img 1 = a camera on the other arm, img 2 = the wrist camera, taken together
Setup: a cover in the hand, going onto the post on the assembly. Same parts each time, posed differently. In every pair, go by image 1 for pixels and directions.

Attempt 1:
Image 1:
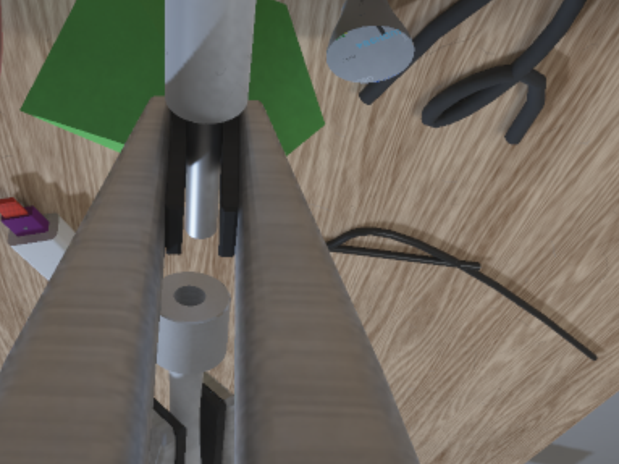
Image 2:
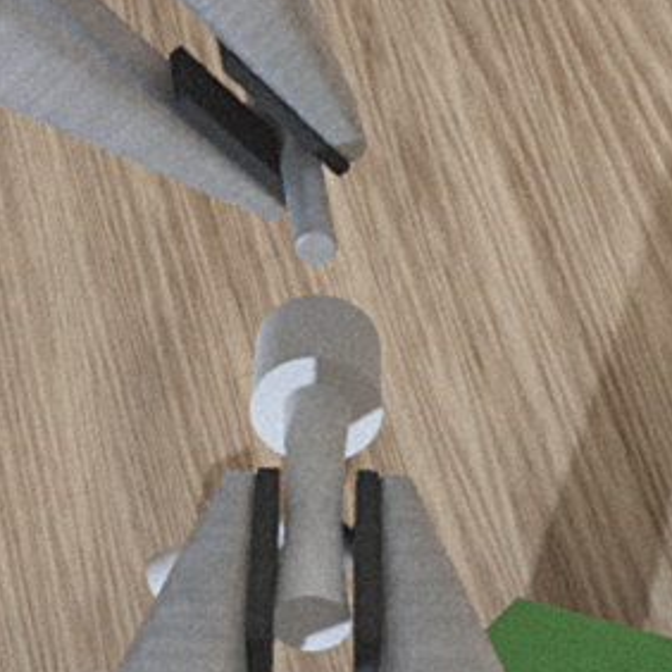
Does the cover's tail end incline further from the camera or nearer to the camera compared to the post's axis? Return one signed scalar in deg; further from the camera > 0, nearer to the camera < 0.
-12
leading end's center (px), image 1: (189, 295)
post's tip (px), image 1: (201, 228)
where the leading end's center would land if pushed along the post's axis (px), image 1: (191, 232)

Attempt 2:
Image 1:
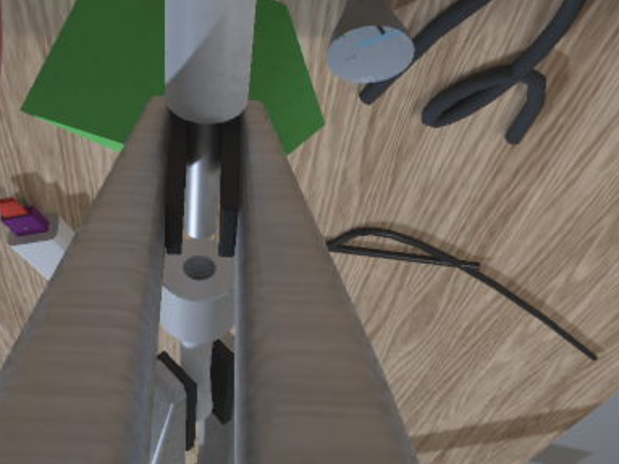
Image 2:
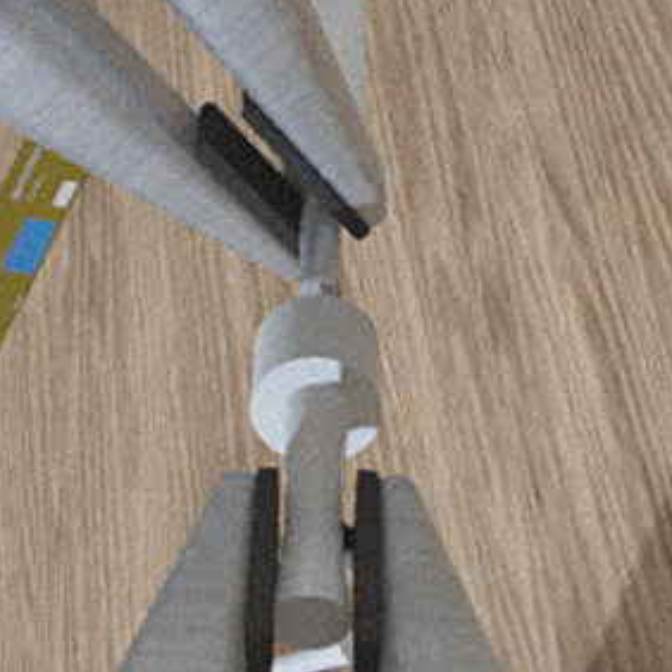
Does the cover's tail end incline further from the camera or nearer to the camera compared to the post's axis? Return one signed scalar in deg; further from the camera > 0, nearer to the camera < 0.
0
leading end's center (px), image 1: (199, 267)
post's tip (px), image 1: (201, 228)
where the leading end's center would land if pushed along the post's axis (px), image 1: (201, 228)

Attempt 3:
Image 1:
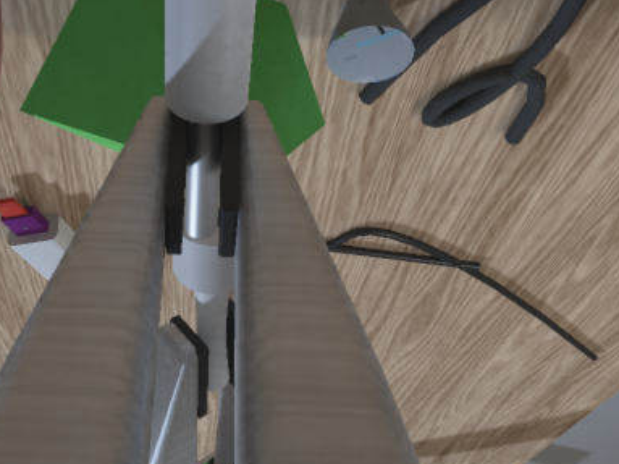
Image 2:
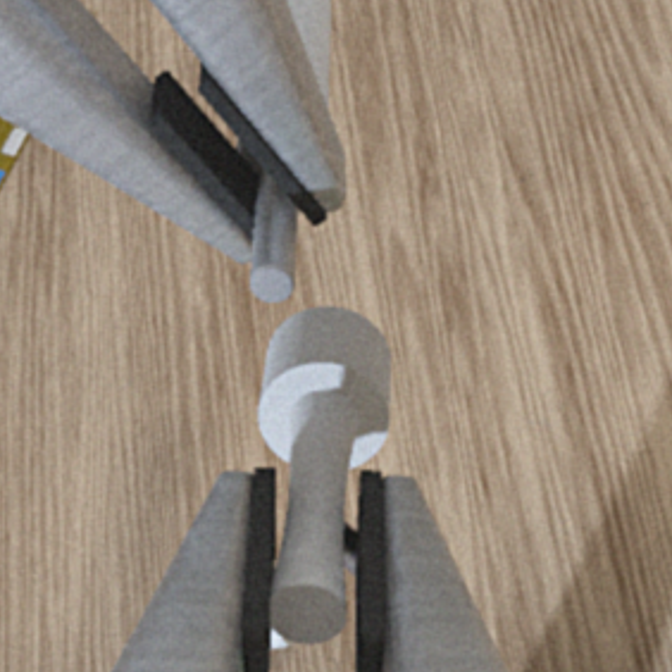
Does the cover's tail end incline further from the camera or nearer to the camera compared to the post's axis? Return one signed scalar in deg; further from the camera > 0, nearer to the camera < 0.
-6
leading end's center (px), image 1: (212, 216)
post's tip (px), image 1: (201, 228)
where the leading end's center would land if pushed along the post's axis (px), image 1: (214, 192)

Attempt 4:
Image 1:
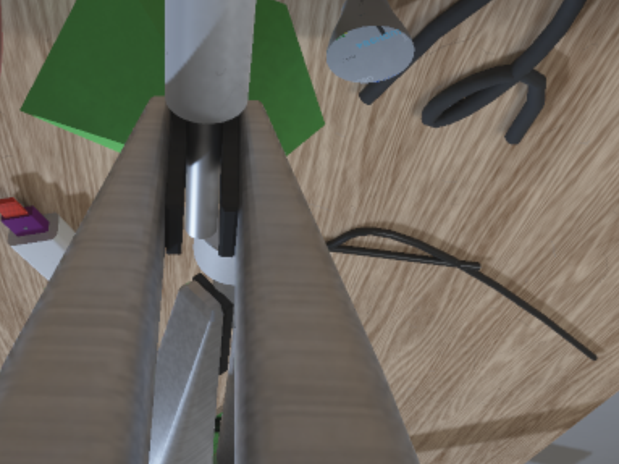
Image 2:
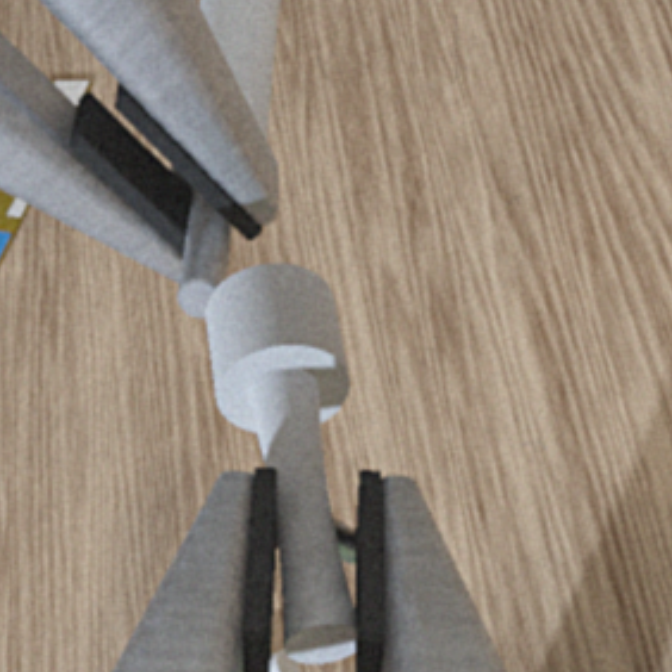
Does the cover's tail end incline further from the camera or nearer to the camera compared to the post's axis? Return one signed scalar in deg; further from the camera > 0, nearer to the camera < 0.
+16
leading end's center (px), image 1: (238, 217)
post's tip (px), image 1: (201, 228)
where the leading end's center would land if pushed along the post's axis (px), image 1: (239, 208)

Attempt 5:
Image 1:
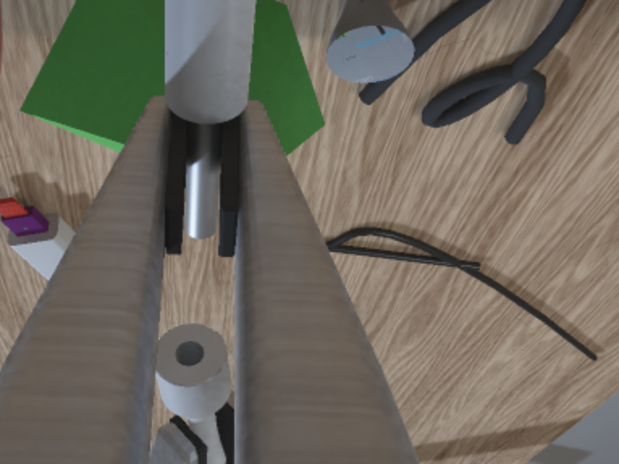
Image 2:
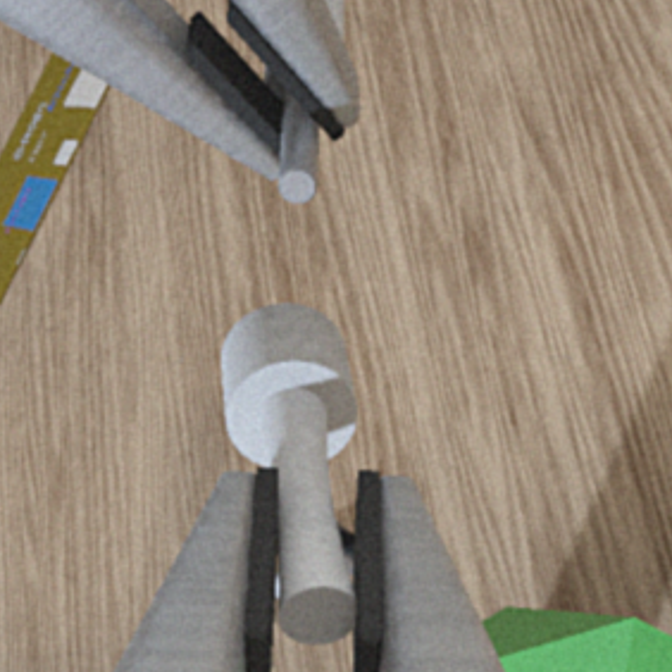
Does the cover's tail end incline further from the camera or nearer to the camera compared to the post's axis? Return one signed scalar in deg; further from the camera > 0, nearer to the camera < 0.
+2
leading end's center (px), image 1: (189, 353)
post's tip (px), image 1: (201, 228)
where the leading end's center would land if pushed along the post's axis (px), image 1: (193, 226)
